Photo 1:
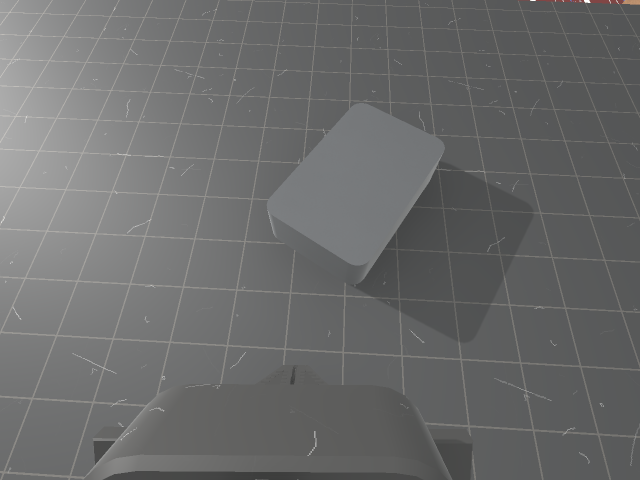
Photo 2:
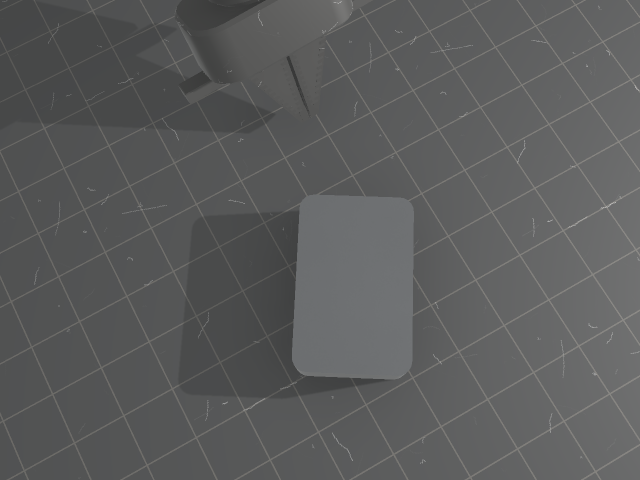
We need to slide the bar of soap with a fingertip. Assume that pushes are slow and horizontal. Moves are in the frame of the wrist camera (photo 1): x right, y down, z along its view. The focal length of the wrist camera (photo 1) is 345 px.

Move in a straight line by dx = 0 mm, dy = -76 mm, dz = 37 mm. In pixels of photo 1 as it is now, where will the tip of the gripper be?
(301, 204)

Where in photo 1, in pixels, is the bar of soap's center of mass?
(357, 188)

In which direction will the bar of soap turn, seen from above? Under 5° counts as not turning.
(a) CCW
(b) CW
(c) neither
b

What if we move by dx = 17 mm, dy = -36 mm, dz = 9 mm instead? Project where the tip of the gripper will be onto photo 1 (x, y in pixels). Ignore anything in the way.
(335, 287)

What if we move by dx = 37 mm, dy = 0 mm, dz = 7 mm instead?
(380, 367)

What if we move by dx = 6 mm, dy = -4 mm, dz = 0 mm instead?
(309, 364)

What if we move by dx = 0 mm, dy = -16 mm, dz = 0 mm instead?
(295, 336)

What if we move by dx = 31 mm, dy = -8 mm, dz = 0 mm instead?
(368, 354)
